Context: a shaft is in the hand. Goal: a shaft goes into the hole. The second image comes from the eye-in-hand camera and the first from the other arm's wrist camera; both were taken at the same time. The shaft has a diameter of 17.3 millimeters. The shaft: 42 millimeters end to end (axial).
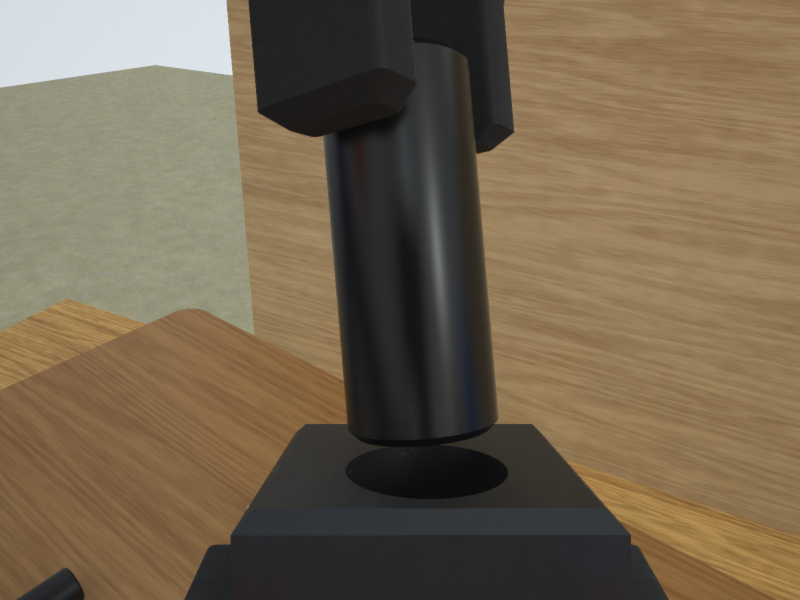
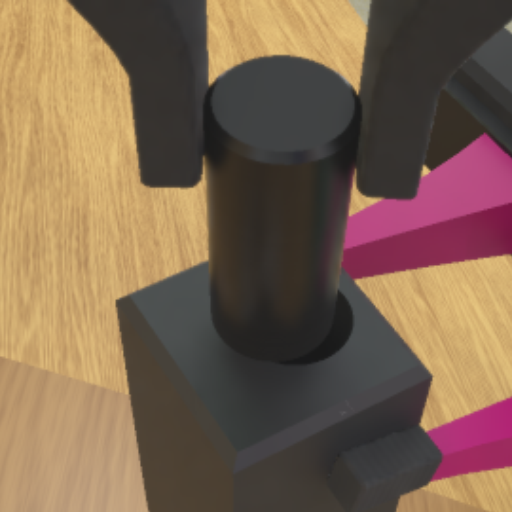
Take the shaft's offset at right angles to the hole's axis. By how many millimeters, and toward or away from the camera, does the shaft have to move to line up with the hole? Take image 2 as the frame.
2.2 mm away from the camera.

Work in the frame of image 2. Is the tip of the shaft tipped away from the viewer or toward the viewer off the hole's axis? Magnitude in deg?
5.6 degrees away

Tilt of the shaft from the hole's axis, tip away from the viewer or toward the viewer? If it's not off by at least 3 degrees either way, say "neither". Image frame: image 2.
away
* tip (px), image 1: (423, 429)
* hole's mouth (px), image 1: (426, 468)
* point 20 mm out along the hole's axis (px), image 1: (426, 284)
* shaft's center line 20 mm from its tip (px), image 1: (408, 256)
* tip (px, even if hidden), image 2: (272, 313)
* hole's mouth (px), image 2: (293, 317)
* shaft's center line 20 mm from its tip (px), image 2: (276, 225)
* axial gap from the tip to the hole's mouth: 3.2 mm
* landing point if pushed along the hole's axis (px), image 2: (271, 327)
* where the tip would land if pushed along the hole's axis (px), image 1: (423, 457)

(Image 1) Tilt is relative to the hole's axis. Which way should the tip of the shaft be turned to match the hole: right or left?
Left

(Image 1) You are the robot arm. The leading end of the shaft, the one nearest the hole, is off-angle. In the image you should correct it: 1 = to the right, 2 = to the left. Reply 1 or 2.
2

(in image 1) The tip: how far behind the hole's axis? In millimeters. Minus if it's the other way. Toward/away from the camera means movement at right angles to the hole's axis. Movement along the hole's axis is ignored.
3.7

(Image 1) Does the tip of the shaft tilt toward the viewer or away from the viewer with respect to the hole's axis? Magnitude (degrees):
2.7 degrees toward

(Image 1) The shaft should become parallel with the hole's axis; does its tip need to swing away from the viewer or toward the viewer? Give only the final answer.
away
